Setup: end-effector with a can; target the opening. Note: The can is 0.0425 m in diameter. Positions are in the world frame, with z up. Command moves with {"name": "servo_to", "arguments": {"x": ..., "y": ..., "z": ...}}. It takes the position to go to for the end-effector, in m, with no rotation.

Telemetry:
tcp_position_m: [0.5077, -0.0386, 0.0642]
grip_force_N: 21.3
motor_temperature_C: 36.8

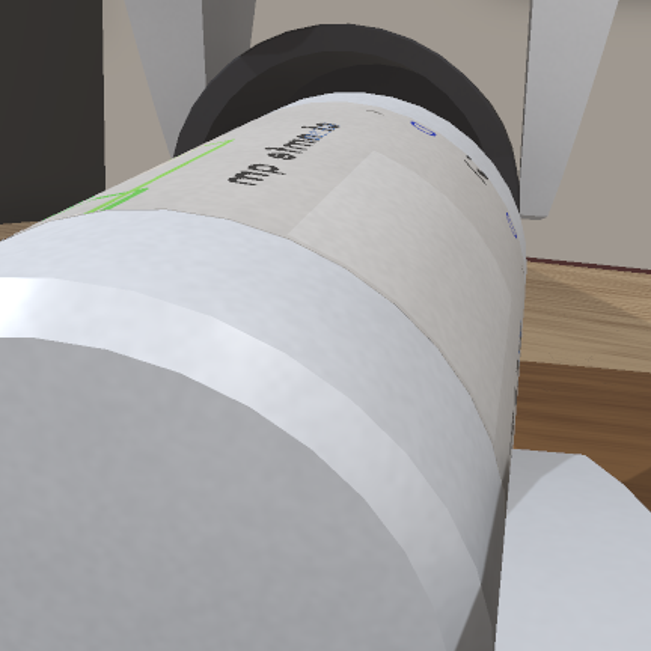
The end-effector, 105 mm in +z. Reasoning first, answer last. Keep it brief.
Now at [0.5077, -0.0386, 0.0642]
Move by [0.0000, 0.0000, 0.1050]
x: 0.5077 + 0.0000 = 0.5077
y: -0.0386 + 0.0000 = -0.0386
z: 0.0642 + 0.1050 = 0.1692
Answer: {"name": "servo_to", "arguments": {"x": 0.5077, "y": -0.0386, "z": 0.1692}}
